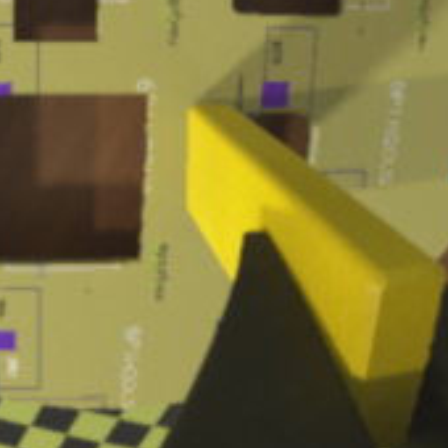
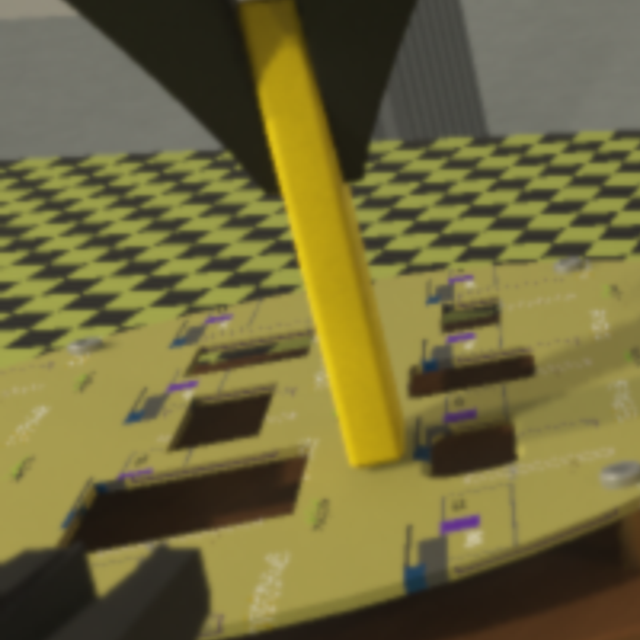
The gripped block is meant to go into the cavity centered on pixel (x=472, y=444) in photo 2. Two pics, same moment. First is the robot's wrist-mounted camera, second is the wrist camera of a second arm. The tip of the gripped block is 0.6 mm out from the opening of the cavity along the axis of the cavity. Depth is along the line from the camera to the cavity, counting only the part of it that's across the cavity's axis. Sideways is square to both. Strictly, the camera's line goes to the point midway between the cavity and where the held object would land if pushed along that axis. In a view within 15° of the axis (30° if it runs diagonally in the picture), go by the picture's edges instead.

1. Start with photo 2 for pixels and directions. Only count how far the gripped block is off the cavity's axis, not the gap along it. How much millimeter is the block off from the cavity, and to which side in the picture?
14.4 mm to the left
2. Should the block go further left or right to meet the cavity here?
right
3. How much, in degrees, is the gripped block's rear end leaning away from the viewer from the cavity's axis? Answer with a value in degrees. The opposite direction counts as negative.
+2
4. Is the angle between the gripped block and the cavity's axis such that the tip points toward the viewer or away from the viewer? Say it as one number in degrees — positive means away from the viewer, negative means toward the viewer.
-2
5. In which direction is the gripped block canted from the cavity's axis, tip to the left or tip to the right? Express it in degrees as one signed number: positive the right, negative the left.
0
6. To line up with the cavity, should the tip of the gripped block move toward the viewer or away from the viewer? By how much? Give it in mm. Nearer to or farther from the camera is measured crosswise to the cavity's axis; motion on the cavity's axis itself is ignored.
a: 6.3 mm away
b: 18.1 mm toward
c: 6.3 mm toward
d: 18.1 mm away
c
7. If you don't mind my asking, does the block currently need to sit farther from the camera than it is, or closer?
closer
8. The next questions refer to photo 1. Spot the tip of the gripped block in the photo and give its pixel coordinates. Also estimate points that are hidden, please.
[208, 157]
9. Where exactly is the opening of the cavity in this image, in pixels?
[276, 178]
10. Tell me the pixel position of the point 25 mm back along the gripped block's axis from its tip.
[246, 200]
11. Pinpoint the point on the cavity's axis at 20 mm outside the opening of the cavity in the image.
[314, 218]
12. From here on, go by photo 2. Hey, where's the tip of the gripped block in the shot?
[379, 448]
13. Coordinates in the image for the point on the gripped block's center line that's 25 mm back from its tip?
[344, 304]
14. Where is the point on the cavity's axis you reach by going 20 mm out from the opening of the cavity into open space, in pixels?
[446, 330]
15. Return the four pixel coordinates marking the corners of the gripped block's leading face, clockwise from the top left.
[361, 437], [400, 429], [399, 461], [357, 469]
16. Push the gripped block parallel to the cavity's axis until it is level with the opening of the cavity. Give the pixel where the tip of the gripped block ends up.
[380, 452]
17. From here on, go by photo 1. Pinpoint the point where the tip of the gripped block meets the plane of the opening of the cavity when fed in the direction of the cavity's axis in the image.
[207, 156]
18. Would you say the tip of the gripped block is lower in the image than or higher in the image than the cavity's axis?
Higher
